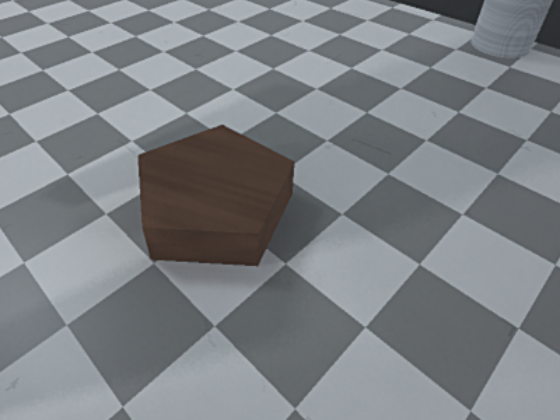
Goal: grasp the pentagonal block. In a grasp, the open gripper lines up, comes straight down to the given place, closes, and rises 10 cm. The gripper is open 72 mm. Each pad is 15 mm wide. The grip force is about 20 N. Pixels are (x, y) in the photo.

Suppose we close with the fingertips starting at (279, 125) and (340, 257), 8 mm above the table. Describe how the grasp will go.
It slips out as the fingers close.
